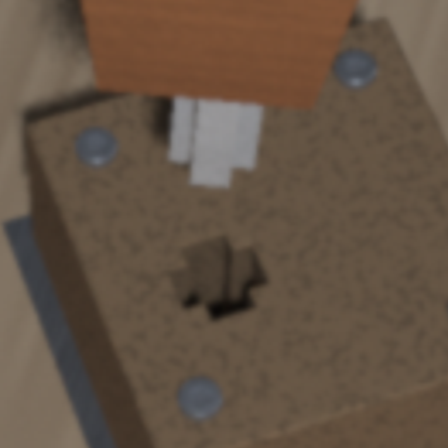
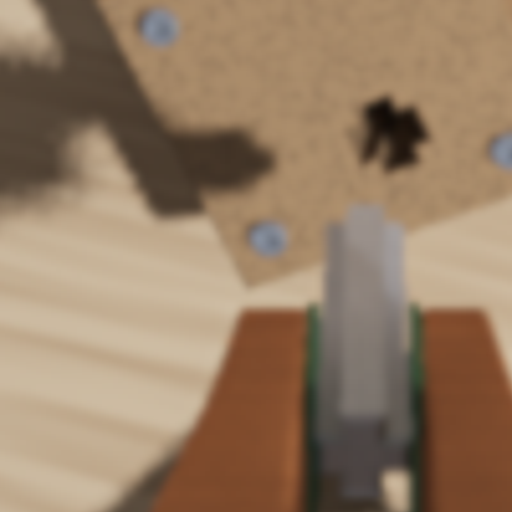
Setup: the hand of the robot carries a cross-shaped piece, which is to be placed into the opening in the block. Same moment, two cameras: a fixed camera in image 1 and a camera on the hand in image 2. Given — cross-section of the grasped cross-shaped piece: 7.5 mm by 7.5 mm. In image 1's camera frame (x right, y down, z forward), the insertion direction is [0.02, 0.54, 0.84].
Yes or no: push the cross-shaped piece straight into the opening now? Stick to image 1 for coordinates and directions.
No. Tilt the cross-shaped piece's back end 2° left and 7° to the far side, pivoting on its tip. Turn it 25° counterclockwise, as seen from its back end. Shift the cross-shaped piece 1 mm right. Then push it straight in.
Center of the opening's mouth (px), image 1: [218, 275]
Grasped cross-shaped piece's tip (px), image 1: [212, 150]
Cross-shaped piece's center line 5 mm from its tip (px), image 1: [215, 125]
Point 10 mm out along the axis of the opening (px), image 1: [220, 220]
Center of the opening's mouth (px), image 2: [386, 136]
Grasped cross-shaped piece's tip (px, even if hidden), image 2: [364, 237]
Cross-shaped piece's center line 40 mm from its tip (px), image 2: [363, 450]
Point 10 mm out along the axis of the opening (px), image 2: [375, 175]
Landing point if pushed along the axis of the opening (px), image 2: [389, 143]
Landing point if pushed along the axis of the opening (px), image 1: [209, 278]
